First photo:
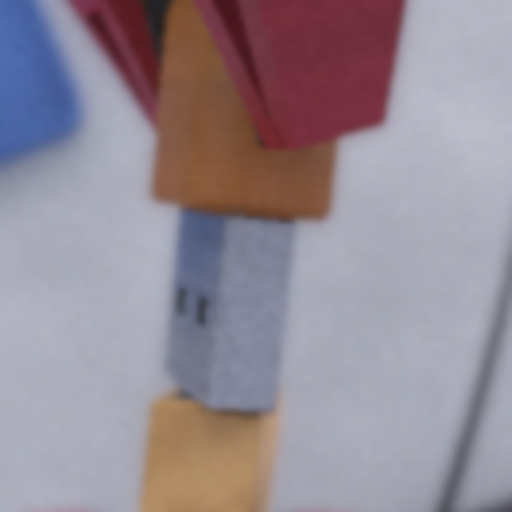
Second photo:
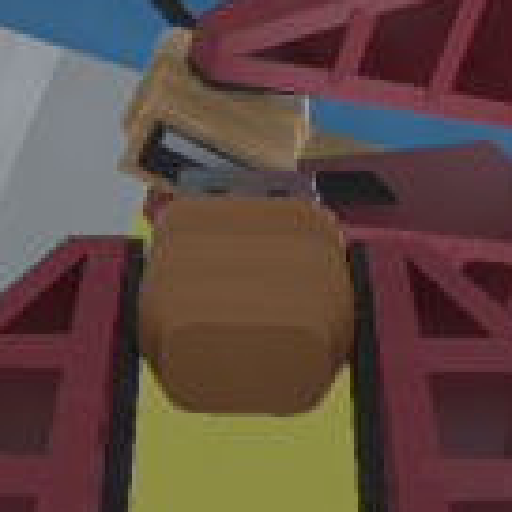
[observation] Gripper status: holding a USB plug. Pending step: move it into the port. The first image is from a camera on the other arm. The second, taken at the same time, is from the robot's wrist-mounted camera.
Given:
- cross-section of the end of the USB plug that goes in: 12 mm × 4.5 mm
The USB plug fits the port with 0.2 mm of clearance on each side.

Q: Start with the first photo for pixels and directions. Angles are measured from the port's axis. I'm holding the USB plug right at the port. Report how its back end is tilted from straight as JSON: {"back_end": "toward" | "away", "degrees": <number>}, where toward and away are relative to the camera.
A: {"back_end": "toward", "degrees": 1.8}

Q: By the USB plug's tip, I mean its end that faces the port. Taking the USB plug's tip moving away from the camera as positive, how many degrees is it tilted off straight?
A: 1.8°

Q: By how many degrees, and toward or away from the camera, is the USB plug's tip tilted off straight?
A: 1.8 degrees, away from the camera.

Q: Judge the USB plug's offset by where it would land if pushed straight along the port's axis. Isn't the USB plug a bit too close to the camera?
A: Yes
